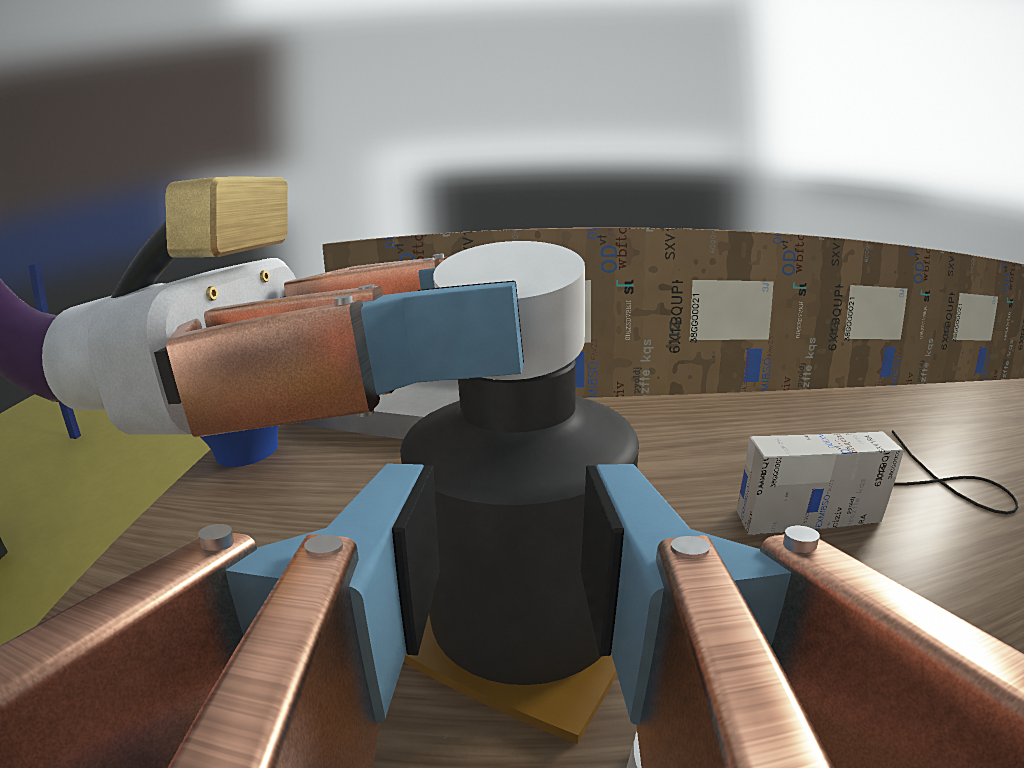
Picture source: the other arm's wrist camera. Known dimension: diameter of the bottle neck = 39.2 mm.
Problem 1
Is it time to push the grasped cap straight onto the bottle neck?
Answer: No. Tilt the grasped cap's upper end 15.2 degrees away from the viewer, pivoting on its leading end. Then slide it straight on.
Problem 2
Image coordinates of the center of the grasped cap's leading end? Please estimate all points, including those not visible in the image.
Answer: (514, 340)
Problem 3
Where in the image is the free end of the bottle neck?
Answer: (516, 360)
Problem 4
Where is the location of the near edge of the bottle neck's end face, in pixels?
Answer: (516, 379)
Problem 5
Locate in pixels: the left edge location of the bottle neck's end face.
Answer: (459, 362)
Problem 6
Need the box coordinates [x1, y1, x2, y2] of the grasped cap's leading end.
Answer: [444, 308, 584, 380]
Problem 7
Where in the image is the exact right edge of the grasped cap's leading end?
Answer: (583, 335)
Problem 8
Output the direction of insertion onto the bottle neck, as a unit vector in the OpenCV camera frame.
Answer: [0.04, 0.94, 0.34]
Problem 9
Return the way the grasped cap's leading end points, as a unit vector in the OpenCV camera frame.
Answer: [0.06, 0.82, 0.58]
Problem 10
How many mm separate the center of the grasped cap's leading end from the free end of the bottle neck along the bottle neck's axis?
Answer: 7 mm
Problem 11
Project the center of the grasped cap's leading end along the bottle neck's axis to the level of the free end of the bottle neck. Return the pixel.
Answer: (515, 360)
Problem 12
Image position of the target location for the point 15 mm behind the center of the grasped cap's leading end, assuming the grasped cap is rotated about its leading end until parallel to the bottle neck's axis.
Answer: (512, 294)
